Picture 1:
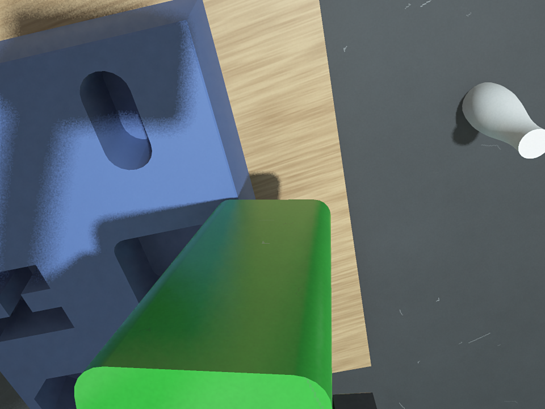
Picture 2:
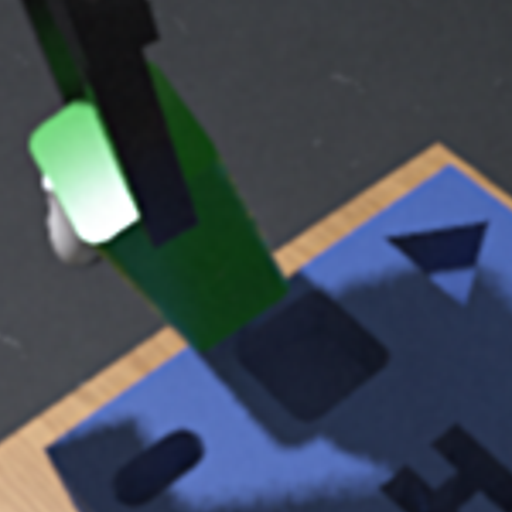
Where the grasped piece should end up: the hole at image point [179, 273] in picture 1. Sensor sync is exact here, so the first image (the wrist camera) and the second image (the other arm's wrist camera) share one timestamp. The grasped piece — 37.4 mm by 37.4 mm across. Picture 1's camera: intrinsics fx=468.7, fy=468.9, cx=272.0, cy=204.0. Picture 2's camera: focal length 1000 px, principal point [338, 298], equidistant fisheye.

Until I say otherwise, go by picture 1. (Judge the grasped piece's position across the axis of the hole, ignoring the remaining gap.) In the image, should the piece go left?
Yes

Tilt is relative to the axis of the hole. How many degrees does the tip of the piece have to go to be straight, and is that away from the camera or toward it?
15°, toward the camera

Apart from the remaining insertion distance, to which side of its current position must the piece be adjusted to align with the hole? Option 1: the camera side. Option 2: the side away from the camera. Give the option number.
2

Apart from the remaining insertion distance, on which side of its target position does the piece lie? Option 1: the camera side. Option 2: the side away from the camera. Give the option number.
1

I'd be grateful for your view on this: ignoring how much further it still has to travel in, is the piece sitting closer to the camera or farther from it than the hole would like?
closer

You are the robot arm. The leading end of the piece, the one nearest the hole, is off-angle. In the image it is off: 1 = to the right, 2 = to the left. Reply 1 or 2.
1

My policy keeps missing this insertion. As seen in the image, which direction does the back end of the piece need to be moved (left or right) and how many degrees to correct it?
Right, 11 degrees

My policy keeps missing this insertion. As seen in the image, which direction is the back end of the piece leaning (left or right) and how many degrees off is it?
Left, 11 degrees

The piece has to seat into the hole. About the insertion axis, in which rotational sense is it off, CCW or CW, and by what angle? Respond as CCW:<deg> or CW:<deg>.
CW:9
